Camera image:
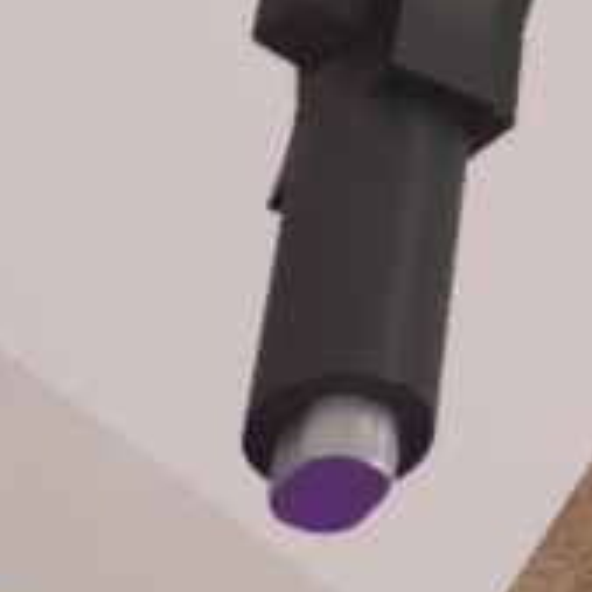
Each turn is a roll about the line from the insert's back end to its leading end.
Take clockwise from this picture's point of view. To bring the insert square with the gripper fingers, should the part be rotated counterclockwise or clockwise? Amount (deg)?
clockwise, 11°
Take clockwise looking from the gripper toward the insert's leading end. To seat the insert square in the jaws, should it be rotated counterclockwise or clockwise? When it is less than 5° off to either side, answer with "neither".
counterclockwise
